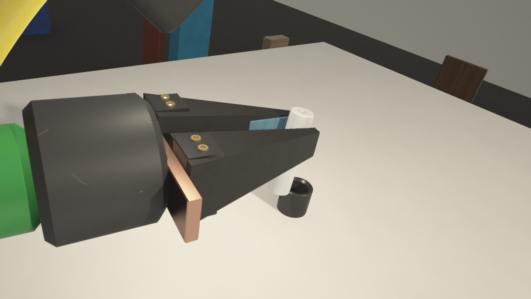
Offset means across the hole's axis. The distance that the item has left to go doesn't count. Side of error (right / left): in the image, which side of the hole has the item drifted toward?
Left

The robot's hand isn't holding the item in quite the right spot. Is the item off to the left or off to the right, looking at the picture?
It's off to the left.

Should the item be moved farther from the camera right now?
Yes

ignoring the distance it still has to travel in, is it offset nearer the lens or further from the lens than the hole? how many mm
nearer the lens, 10.8 mm

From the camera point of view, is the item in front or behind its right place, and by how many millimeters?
In front, 10.8 mm

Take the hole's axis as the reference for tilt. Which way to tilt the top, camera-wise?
Toward the camera.

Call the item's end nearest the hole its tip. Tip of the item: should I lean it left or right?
Right.

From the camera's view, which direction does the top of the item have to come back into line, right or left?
Left
